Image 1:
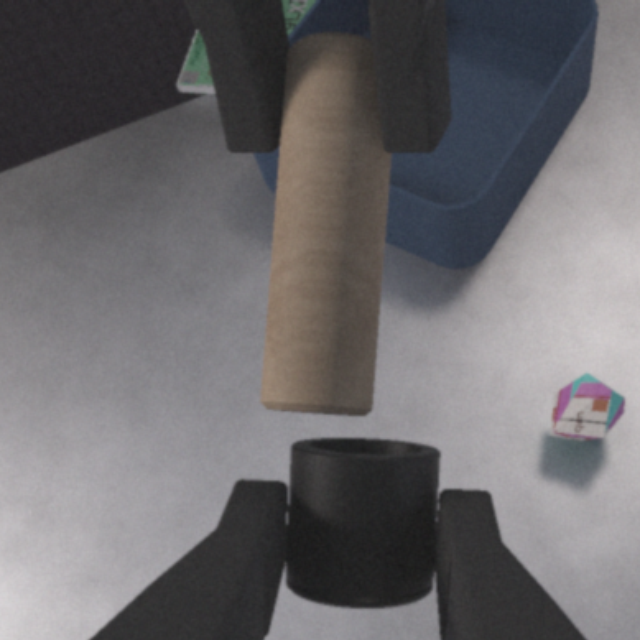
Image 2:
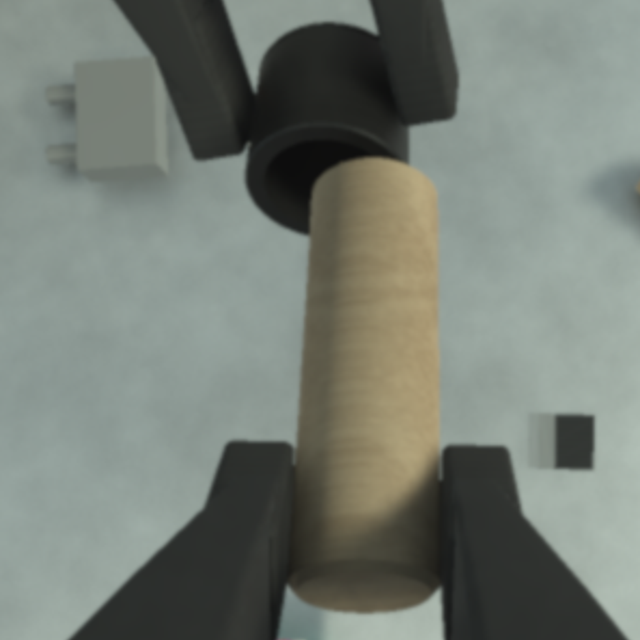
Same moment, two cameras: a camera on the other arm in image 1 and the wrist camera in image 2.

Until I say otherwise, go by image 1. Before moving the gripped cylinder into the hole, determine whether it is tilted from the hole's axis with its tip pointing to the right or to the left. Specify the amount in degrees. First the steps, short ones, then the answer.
Tip at (316, 412)
50 mm back along its center line: (337, 132)
If it were straight, that would be at (328, 122)
The difference has a component of 8.4 px to the right
At about 5.75 px/mm, that's 8.4 / 5.75 = 1.5 mm
Its back end leans asin(1.5 / 50) = 2° that way, so its tip points to the left
=> 2° left

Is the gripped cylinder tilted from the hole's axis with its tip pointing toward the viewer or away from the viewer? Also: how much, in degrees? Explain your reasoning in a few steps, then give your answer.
If it were straight, the gripped cylinder would be seen about 85° from end-on
It's seen about 91° from end-on
Its back end leans 91 - 85 = 6° away from the viewer, so its tip points toward the viewer
=> 6° toward

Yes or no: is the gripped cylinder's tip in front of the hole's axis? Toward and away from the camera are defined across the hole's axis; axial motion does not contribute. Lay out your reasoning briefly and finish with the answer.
Image 1: tip at (316, 412), hole at (366, 446)
Image 2: tip at (375, 192), hole at (327, 185)
Let g be the gap along the axis, d the offset away from image 1's camera, and s the offset to the right in image 1
s ≈ -9.1 mm
In image 1 it looks 5.5 mm out along the axis: 0.99 g + 0.13 d = 5.5
In image 2 it looks 0.5 mm out along the axis: 0.72 g + 0.64 d + 0.27 s = 0.5
Solving: g = 5.8 mm, d = -1.9 mm
=> yes

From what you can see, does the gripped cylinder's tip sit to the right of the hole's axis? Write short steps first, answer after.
Tip at (316, 412), hole at (366, 446)
Gap along the axis ≈ 5.9 mm
Pushed straight in, it lands at (314, 445)
Its miss has a component of 51.3 px to the left
Scale that way ≈ 5.64 px/mm
Offset = 51.3 / 5.64 = 9.1 mm
=> no
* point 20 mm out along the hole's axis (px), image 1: (371, 335)
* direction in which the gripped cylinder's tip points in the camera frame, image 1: [-0.07, 1.00, -0.04]
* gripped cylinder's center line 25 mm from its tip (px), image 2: (371, 329)
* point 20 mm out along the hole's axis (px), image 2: (320, 280)
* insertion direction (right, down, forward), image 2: [-0.02, -0.79, 0.61]
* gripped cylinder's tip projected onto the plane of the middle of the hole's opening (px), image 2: (376, 166)
